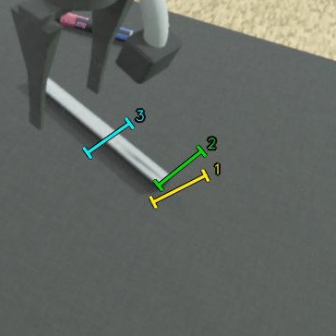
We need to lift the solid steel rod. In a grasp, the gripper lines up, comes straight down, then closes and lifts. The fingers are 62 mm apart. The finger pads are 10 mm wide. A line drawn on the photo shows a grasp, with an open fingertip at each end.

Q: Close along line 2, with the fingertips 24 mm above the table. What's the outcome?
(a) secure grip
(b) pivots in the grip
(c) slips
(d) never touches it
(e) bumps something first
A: d
